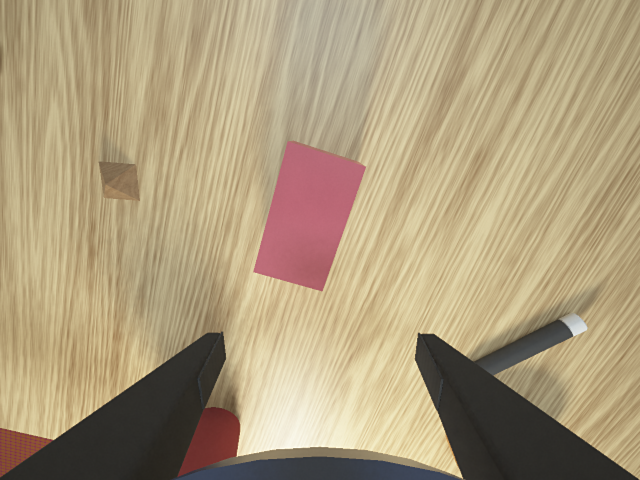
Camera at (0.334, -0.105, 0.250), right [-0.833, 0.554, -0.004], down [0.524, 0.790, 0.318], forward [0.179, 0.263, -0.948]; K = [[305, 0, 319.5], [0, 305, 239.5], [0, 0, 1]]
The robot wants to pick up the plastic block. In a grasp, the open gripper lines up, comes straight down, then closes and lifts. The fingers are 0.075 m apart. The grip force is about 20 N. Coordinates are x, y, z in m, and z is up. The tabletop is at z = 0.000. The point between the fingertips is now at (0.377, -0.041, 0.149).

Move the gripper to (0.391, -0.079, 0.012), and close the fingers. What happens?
A finger hits the plastic block on the way in.
